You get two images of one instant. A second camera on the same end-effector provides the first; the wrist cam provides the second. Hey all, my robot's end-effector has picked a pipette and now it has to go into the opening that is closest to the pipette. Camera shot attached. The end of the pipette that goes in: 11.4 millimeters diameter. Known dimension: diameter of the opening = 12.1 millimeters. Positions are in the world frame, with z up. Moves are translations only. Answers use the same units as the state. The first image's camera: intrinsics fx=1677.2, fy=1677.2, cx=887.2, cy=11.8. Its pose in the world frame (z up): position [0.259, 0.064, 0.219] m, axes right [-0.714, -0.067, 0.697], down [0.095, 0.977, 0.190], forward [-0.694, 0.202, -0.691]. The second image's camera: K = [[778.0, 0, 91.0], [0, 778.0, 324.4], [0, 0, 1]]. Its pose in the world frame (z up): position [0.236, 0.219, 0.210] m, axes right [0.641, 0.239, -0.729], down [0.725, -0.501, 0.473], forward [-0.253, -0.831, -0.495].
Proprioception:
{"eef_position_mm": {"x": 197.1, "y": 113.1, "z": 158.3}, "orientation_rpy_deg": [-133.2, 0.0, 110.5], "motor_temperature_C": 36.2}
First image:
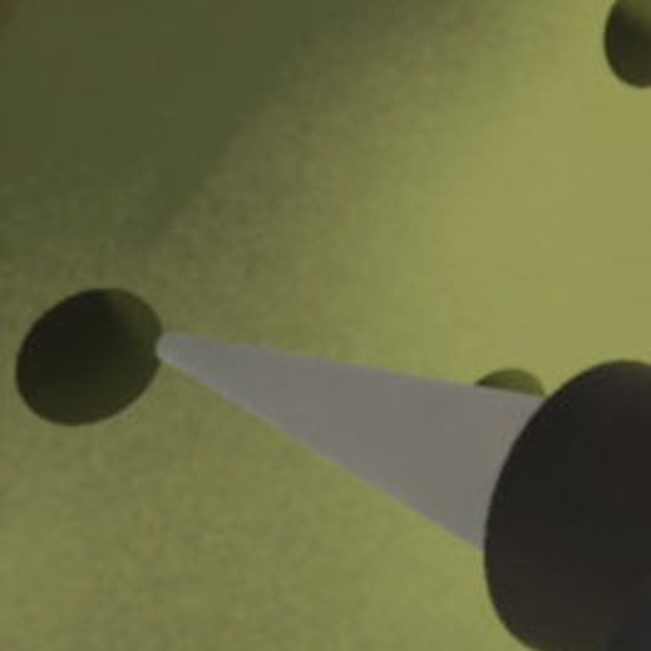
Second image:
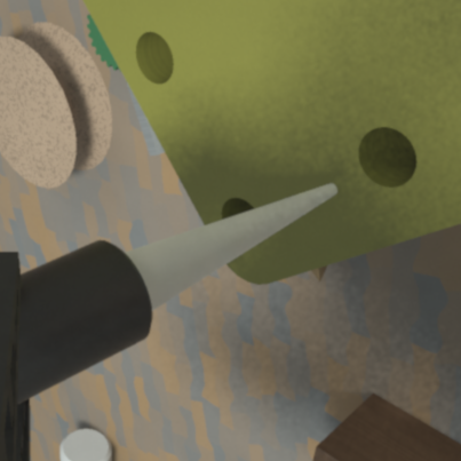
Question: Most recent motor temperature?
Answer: 36.2 C
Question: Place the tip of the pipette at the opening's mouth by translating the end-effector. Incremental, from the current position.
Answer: {"x": 2.0, "y": 4.5, "z": -11.5}
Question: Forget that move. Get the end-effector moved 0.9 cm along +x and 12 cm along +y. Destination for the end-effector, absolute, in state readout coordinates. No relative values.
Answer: {"x": 206.1, "y": 233.1, "z": 158.3}
